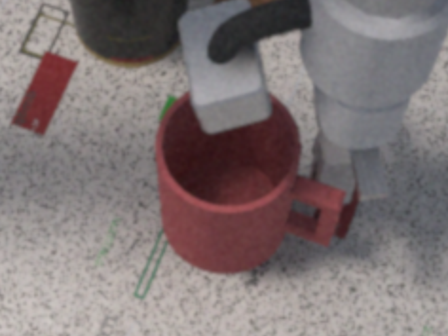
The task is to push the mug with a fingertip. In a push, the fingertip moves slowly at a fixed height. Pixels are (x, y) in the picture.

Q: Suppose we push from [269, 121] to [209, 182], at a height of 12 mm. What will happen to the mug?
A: It slides, and turns counterclockwise by about 45° (seen from above).
